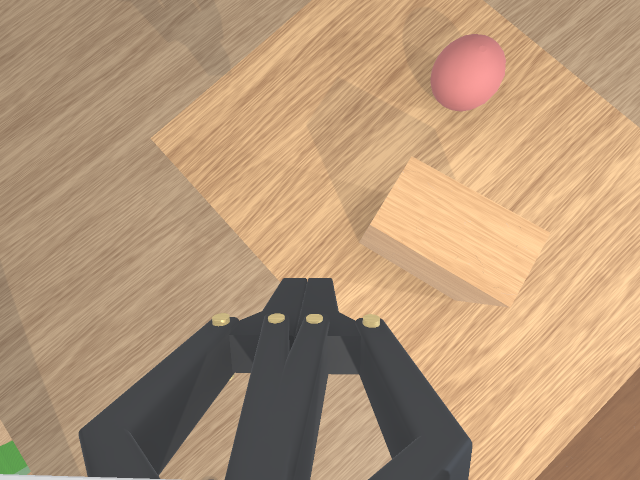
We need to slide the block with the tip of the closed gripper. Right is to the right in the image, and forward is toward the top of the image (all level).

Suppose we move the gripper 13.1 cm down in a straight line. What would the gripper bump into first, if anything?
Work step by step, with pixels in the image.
Path of the gripper's tip: (307, 291) to (320, 287)
Height above the table: 15.1 cm to 2.0 cm
Nothing is in the way.
Answer: Nothing
